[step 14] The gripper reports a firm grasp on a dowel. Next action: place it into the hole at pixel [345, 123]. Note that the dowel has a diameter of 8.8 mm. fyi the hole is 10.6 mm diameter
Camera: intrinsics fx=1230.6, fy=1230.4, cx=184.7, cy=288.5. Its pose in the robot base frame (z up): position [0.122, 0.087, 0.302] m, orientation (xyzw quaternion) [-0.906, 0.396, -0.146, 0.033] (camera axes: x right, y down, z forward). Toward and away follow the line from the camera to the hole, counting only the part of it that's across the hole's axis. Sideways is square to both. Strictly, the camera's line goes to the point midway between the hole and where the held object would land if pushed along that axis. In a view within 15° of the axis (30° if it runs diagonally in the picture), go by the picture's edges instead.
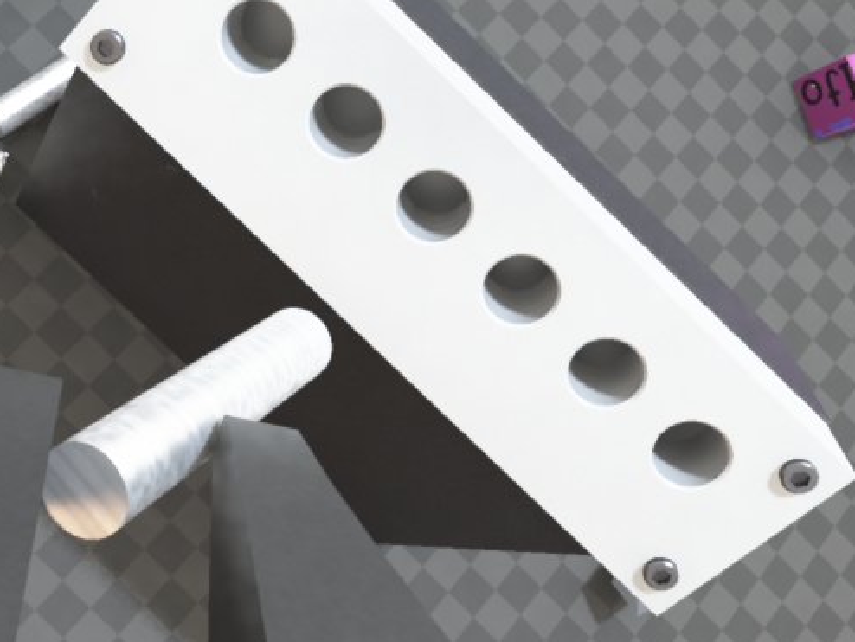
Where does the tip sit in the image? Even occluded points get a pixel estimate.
(296, 344)

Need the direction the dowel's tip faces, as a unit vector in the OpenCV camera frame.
[0.45, -0.22, 0.86]

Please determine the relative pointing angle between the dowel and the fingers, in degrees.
28°

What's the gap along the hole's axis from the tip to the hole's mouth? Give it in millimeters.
Unclear from nearly end-on: probably 27 to 46 mm. A side view would settle it.

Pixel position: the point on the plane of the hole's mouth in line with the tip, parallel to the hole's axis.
(336, 247)

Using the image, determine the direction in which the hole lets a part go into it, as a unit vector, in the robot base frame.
[0.64, 0.00, -0.77]

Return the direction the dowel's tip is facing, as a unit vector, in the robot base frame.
[0.70, -0.23, -0.68]

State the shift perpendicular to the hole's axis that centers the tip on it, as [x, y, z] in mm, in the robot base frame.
[10.9, 12.0, 9.1]

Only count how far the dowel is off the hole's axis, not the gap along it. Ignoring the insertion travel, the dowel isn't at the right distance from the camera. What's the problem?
It's too far from the camera.

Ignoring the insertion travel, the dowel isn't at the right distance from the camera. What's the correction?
Bring it closer to the camera.

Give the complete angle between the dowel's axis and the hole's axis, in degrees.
14°

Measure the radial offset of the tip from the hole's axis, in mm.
18.6 mm
